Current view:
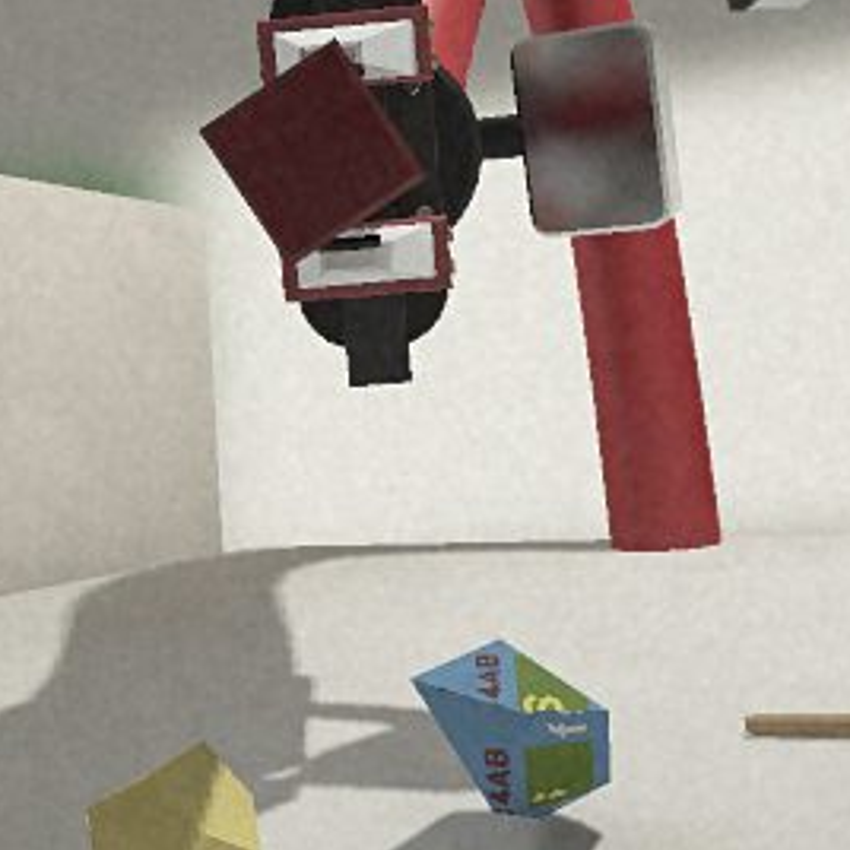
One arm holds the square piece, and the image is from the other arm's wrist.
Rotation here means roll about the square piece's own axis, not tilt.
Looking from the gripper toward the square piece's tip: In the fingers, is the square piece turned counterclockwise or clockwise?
Clockwise
